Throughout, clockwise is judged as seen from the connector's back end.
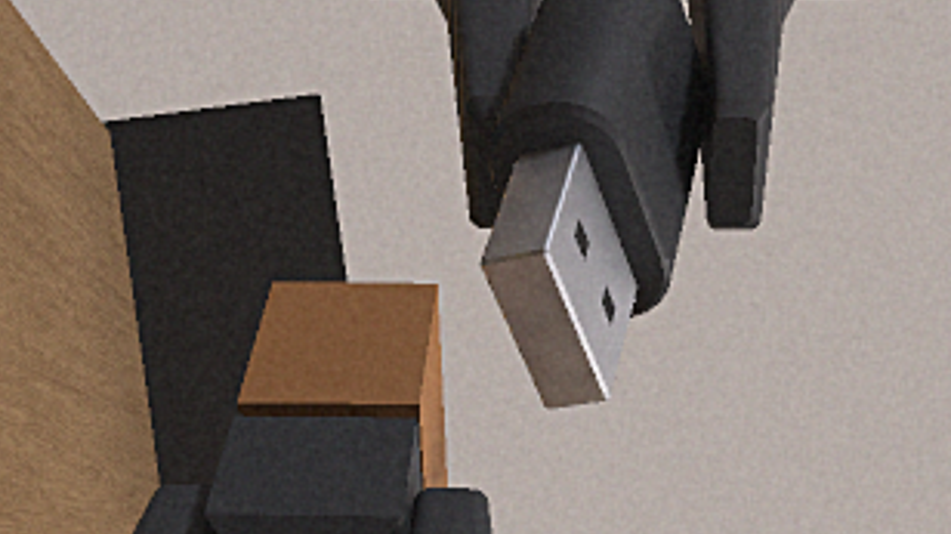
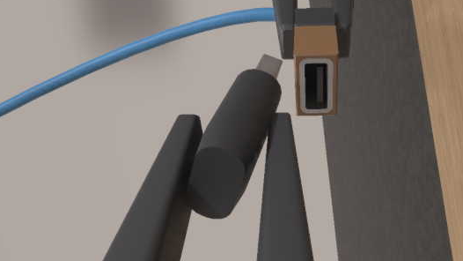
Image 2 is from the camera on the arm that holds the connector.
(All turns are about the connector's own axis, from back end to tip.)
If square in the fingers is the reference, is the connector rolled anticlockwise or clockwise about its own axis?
clockwise
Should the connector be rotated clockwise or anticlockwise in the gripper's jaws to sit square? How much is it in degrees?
20° anticlockwise
